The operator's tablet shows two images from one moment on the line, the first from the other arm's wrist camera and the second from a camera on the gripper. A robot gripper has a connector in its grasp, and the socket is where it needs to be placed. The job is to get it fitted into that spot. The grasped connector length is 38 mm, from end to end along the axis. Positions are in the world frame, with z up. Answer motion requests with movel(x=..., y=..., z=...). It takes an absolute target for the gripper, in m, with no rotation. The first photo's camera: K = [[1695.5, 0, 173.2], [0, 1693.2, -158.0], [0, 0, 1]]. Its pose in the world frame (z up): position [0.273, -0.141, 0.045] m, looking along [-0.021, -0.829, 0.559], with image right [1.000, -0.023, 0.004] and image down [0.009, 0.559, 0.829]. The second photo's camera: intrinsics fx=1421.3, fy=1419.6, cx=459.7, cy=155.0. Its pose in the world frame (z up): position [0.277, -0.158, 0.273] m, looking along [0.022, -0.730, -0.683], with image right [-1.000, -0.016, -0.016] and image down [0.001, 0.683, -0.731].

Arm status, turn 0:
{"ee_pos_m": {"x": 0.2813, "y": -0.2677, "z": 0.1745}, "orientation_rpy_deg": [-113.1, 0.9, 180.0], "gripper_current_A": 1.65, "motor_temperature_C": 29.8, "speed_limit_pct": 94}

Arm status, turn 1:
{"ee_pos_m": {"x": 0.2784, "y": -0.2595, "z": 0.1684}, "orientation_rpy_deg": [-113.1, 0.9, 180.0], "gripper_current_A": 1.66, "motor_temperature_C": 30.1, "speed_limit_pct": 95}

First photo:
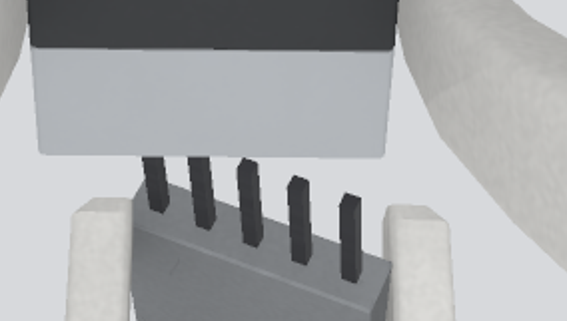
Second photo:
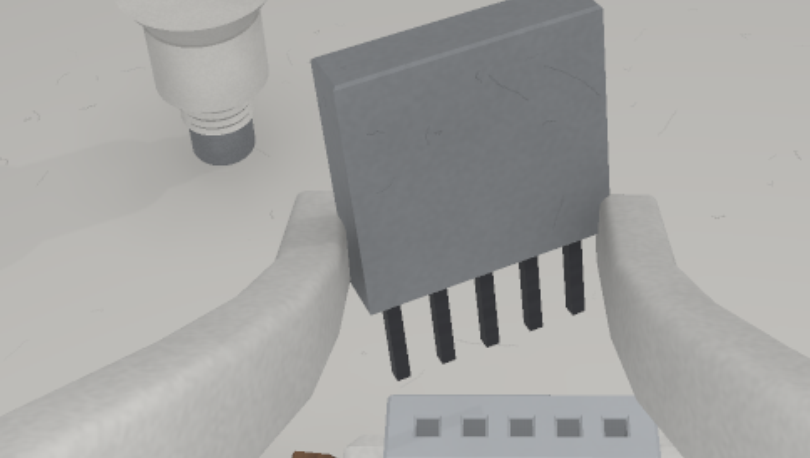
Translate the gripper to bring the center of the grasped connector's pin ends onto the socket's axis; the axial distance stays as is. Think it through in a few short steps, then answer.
Now at {"x": 0.2784, "y": -0.2595, "z": 0.1684}
Move by {"x": -0.0033, "y": 0.0037, "z": 0.0001}
x: 0.2784 - 0.0033 = 0.2751
y: -0.2595 + 0.0037 = -0.2558
z: 0.1684 + 0.0001 = 0.1685
Answer: movel(x=0.2751, y=-0.2558, z=0.1685)

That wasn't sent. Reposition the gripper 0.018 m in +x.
movel(x=0.2964, y=-0.2595, z=0.1684)

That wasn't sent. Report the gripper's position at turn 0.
{"x": 0.2813, "y": -0.2677, "z": 0.1745}
